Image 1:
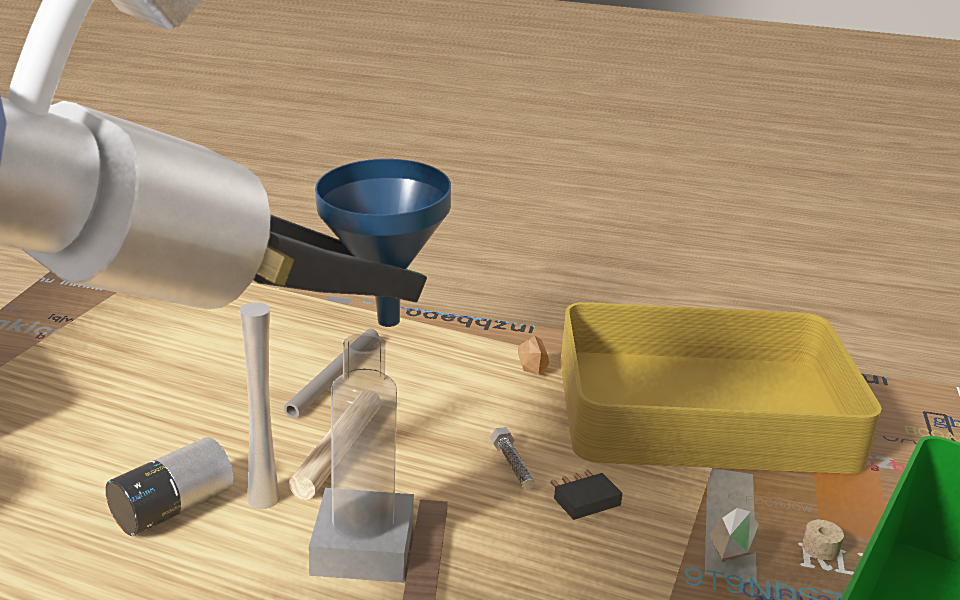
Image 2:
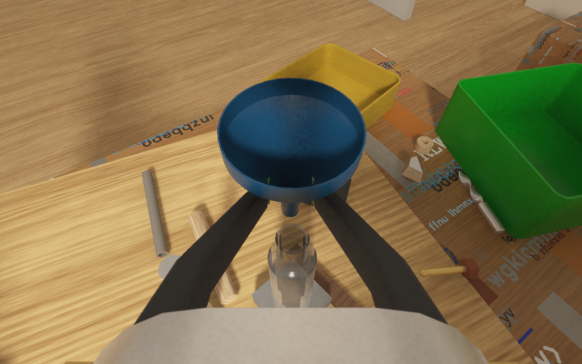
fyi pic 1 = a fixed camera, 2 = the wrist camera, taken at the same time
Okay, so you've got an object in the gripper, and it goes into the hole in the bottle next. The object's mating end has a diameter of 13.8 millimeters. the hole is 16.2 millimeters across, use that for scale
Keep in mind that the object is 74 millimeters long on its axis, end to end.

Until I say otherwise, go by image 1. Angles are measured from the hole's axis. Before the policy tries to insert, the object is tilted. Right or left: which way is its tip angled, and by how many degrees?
Right, 3 degrees
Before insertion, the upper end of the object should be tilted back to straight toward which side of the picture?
Right
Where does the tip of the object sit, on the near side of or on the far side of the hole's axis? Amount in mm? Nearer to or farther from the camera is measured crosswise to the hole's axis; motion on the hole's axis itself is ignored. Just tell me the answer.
11.8 mm to the far side
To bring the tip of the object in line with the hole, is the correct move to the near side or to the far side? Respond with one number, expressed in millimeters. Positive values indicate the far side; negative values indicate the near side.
-11.8
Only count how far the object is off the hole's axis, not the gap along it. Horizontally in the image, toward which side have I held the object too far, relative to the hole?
The right.
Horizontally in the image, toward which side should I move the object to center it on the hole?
The left.
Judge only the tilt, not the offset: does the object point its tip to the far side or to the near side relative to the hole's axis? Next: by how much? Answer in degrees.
3° to the far side
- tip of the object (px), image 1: [388, 321]
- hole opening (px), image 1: [364, 343]
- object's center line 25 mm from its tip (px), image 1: [387, 277]
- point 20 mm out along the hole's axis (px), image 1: [364, 307]
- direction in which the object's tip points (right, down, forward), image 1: [-0.01, 0.86, 0.51]
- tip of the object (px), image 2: [290, 209]
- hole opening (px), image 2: [292, 238]
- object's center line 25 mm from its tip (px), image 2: [290, 187]
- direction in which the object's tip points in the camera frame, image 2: [-0.01, 0.54, 0.84]
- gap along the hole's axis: 6.2 mm
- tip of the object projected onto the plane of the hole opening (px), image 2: [290, 214]
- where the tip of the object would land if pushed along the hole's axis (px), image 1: [388, 331]
